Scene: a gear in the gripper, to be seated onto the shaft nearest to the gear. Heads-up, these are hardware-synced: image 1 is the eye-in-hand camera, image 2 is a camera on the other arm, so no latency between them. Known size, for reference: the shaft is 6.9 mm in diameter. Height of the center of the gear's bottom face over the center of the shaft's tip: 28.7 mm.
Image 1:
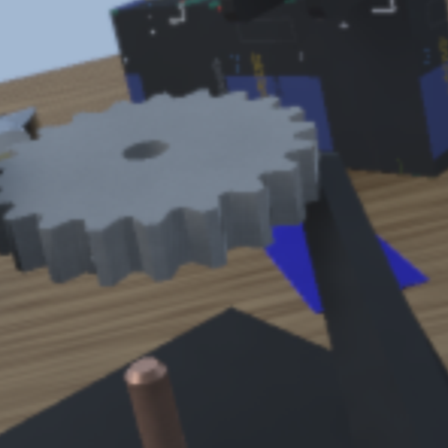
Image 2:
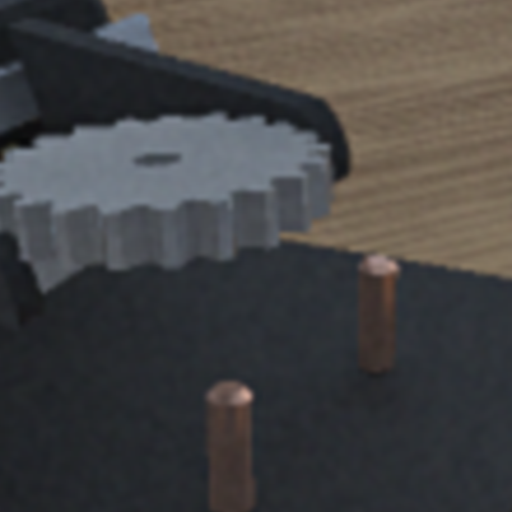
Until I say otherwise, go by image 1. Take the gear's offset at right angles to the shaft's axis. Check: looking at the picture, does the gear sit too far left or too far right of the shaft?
Too far right
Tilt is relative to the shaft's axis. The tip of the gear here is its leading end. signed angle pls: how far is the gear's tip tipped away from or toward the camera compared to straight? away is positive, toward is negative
+4.5°
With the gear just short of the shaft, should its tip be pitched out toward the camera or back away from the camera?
Out toward the camera
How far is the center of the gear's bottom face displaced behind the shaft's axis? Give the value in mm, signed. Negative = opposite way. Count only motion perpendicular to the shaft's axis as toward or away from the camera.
-4.5
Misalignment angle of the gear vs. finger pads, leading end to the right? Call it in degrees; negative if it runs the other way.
+10.3
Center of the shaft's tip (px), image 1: (144, 365)
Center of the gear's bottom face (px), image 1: (154, 199)
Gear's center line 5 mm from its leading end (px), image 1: (148, 168)
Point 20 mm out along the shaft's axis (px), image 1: (115, 253)
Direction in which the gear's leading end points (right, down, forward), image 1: [0.19, 0.93, 0.31]
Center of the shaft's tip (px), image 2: (228, 387)
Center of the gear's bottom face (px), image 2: (163, 213)
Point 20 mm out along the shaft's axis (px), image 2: (226, 266)
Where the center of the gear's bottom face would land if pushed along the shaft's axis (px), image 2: (169, 391)
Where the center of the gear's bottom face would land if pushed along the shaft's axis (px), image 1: (195, 367)
